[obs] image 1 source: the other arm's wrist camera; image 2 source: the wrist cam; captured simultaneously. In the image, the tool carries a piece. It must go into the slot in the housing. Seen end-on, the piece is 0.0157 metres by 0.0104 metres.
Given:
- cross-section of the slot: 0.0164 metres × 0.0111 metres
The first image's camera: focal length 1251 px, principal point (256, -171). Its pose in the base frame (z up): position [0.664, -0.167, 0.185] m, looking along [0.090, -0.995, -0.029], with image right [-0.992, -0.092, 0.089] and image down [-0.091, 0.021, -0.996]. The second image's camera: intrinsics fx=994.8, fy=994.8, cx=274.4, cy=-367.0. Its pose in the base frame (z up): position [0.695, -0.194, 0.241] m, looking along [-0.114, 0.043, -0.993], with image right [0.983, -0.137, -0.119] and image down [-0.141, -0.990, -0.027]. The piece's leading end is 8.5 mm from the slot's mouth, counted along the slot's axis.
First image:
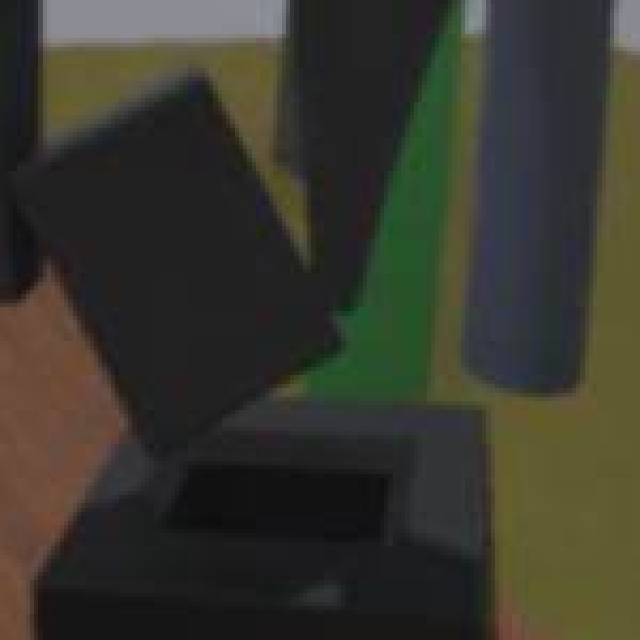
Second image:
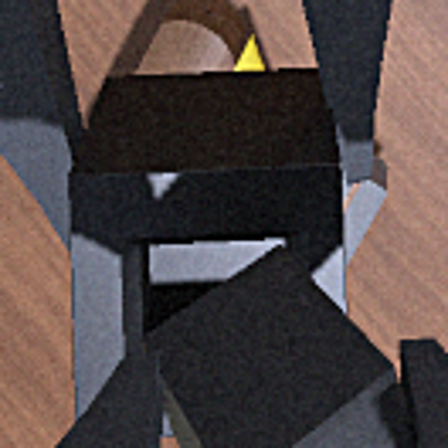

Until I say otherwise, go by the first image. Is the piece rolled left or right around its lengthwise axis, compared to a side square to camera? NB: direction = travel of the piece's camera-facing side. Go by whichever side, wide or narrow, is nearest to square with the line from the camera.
left
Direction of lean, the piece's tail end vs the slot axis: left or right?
left
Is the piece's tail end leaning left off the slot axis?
yes
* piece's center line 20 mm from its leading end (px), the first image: (121, 139)
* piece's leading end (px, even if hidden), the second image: (226, 333)
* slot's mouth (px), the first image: (277, 480)
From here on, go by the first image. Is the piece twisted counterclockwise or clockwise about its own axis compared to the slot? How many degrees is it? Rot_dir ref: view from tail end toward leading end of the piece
counterclockwise, 17°
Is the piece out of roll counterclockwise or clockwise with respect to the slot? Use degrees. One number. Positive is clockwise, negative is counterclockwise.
-17
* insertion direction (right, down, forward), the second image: [-0.02, 0.04, 1.00]
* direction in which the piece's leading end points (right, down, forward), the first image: [0.47, 0.88, -0.06]
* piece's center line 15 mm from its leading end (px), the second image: (296, 431)
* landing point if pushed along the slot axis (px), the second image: (228, 280)
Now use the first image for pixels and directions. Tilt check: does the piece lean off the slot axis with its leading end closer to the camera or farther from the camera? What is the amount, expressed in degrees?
closer, 5°
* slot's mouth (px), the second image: (216, 305)
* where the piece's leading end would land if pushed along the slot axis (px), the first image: (252, 497)
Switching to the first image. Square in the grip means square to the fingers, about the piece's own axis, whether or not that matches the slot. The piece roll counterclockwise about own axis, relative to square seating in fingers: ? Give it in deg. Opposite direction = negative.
17
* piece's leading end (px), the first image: (247, 382)
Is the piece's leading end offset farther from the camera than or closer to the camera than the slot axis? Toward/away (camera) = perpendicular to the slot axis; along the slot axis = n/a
closer
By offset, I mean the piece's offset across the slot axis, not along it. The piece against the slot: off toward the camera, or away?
toward the camera
